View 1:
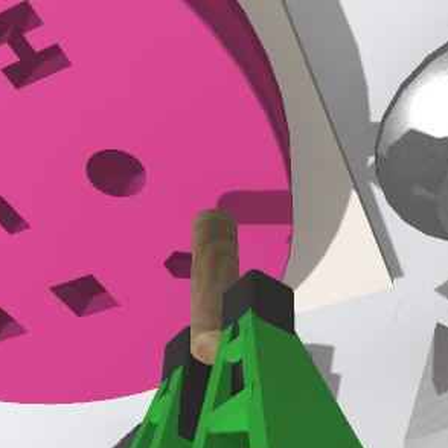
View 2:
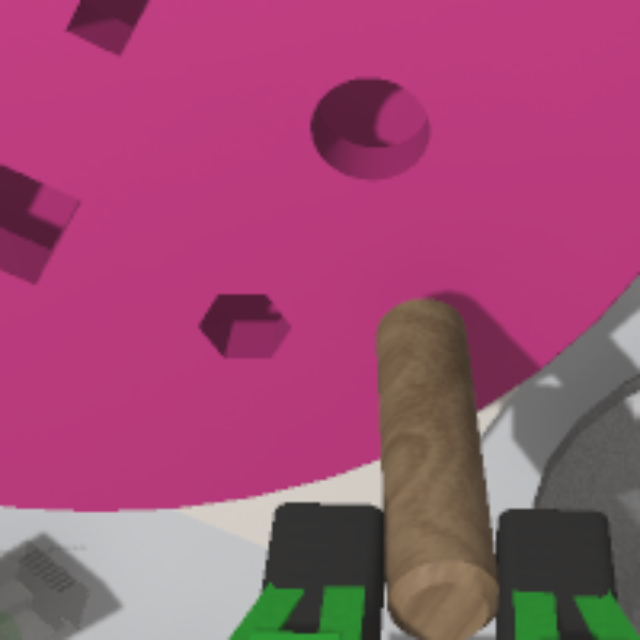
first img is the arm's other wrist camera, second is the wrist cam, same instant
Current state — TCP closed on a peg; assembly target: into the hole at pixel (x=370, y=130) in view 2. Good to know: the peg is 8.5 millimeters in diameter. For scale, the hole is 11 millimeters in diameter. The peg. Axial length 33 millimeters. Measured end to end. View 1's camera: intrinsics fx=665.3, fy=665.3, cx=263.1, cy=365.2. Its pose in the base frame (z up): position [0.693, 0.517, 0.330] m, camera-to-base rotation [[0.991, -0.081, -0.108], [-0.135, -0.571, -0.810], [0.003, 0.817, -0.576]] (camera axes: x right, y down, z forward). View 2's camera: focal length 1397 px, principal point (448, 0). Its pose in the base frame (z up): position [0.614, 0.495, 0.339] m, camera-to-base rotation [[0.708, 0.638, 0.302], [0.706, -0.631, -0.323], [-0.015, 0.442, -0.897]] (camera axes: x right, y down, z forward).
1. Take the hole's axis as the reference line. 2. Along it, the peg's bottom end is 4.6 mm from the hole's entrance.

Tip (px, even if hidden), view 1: (214, 223)
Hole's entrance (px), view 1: (116, 174)
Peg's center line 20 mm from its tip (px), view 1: (215, 297)
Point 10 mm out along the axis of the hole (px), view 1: (109, 211)
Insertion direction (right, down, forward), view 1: [0.00, -0.82, 0.58]
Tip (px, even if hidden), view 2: (420, 327)
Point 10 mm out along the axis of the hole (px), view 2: (362, 191)
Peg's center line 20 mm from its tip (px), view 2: (434, 486)
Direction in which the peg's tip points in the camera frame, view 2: [-0.07, -0.44, 0.90]
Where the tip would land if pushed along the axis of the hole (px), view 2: (422, 297)
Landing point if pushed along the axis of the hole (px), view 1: (215, 206)
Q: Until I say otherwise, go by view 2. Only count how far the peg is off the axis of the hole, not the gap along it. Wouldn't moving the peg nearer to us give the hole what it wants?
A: Yes
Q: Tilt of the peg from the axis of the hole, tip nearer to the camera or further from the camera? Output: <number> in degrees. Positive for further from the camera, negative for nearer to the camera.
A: 1
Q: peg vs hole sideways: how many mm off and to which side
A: 6.2 mm, right
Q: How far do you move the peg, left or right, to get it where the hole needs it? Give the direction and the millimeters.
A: 6.2 mm left
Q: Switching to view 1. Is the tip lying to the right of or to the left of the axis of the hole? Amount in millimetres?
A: 19.2 mm right
